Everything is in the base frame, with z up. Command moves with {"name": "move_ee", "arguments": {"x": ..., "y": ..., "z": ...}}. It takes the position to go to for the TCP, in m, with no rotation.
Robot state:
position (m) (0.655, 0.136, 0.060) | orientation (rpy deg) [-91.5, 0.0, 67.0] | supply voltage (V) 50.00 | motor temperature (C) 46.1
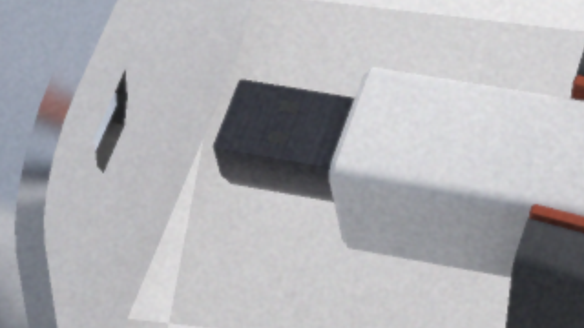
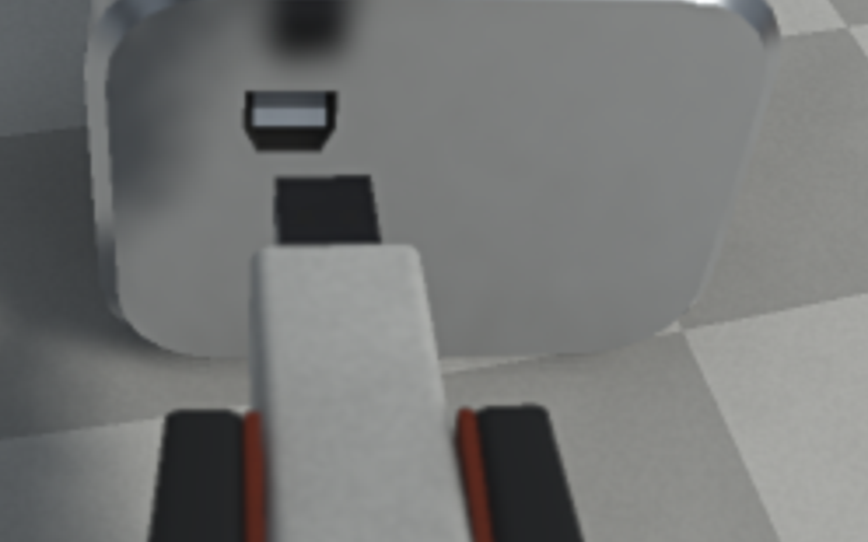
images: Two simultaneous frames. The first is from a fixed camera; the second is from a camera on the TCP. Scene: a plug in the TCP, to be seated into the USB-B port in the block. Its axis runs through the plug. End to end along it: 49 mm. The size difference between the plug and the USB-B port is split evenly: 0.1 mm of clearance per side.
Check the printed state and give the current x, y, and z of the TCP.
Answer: (0.655, 0.136, 0.060)

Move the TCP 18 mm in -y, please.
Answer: {"name": "move_ee", "arguments": {"x": 0.655, "y": 0.118, "z": 0.060}}
